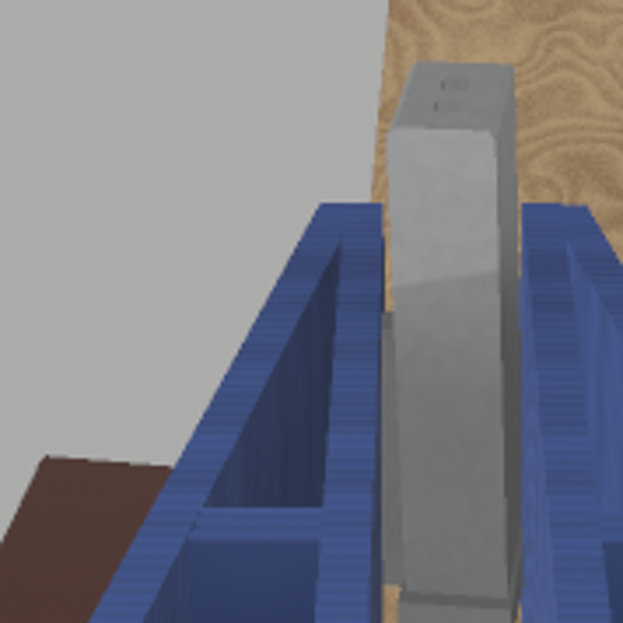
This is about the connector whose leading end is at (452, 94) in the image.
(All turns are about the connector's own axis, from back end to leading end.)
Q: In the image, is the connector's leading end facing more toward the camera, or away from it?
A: toward

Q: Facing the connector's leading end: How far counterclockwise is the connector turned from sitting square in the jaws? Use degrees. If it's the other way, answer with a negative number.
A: -8
